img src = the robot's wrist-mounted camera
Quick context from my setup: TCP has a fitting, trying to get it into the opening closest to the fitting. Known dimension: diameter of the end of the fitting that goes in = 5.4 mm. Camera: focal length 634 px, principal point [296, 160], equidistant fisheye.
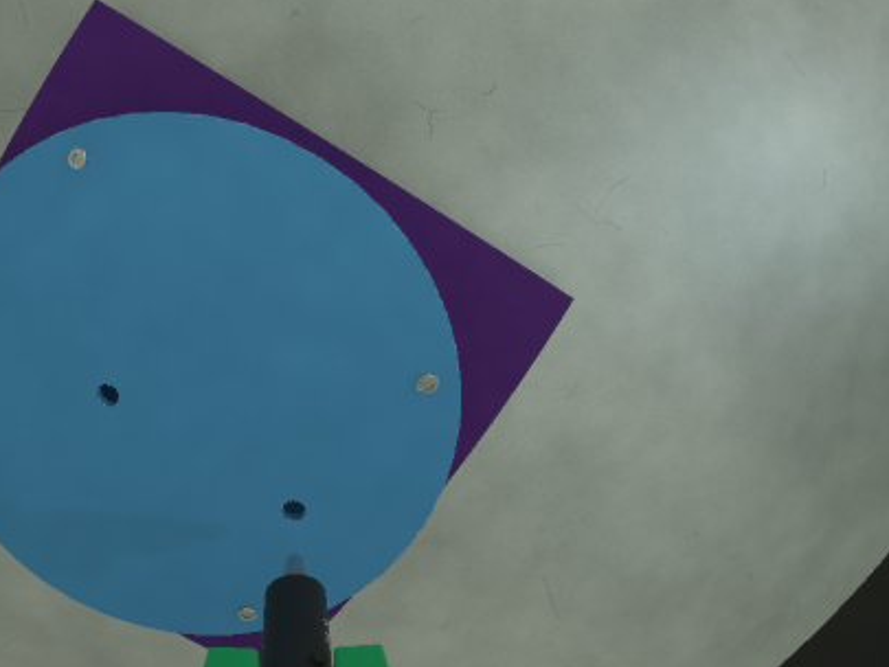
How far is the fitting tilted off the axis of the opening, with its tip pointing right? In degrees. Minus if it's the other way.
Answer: -4

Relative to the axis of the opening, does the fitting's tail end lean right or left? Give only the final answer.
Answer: Right

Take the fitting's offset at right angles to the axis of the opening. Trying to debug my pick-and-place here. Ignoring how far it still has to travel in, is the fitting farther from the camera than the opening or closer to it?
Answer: Farther

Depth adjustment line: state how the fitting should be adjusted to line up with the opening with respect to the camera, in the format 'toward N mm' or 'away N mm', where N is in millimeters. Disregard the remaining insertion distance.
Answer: toward 4.1 mm

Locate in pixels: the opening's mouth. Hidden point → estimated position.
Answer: [293, 510]

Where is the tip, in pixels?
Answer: [295, 558]

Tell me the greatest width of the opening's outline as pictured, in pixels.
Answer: 24 px

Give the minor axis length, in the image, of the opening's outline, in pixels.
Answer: 19 px

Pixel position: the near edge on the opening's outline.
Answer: [294, 501]

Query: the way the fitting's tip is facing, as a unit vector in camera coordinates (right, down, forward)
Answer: [-0.01, 0.00, 1.00]

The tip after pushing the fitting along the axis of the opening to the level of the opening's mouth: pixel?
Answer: [298, 525]
